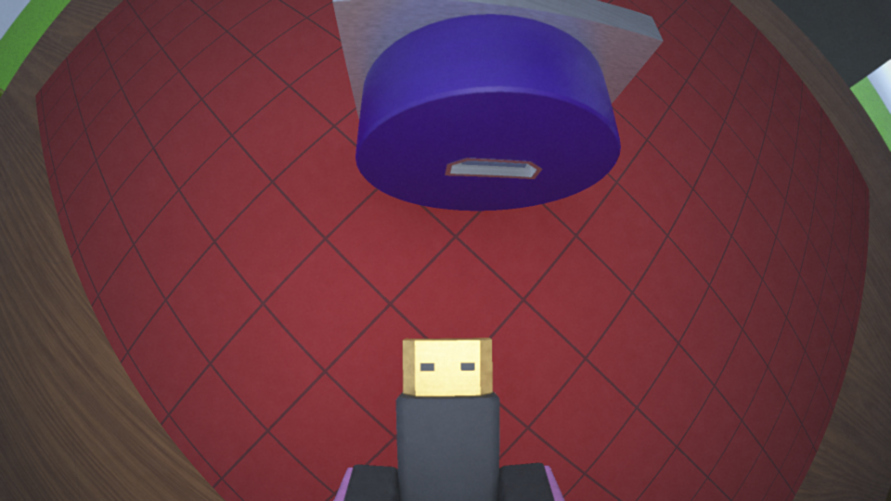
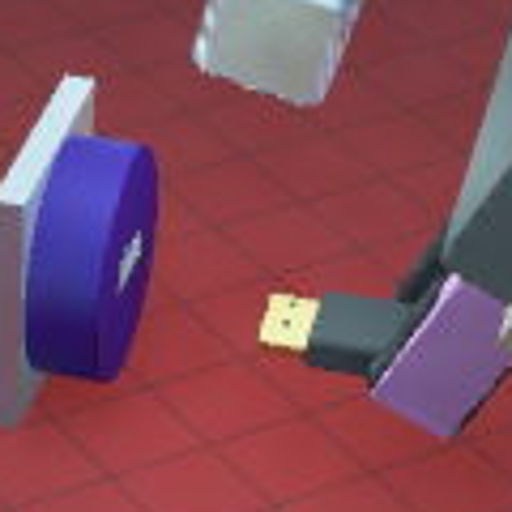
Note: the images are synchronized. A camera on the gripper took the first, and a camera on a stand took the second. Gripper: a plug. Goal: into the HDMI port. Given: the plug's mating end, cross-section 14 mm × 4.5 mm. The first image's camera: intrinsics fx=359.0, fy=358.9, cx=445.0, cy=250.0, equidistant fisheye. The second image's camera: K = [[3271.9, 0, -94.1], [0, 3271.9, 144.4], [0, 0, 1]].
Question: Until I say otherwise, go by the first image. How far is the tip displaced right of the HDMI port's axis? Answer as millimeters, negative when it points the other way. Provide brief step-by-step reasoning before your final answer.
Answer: Tip at (447, 338), HDMI port at (494, 168)
Gap along the axis ≈ 28.0 mm
Pushed straight in, it lands at (445, 173)
Its miss has a component of 49.5 px left
Scale that way ≈ 5.82 px/mm
Offset = 49.5 / 5.82 = 8.5 mm
Answer: -8.5
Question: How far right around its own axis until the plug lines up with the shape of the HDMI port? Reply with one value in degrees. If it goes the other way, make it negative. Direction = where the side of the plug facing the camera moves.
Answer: 5
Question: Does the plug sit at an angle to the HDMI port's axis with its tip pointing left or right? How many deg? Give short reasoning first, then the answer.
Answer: Tip at (447, 338)
20 mm back along its center line: (448, 458)
If it were straight, that would be at (448, 458)
The difference has a component of 0.0 px left
At about 6.19 px/mm, that's 0.0 / 6.19 = 0.0 mm
Its rear end leans asin(0.0 / 20) = 0° that way
Answer: 0°
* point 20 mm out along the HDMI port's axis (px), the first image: (500, 286)
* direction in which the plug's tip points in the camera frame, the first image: [-0.01, -0.98, 0.21]
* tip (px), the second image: (266, 319)
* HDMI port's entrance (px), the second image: (129, 259)
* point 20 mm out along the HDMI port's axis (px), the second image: (234, 277)
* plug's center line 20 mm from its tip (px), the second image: (374, 338)
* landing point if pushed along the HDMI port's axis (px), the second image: (118, 293)
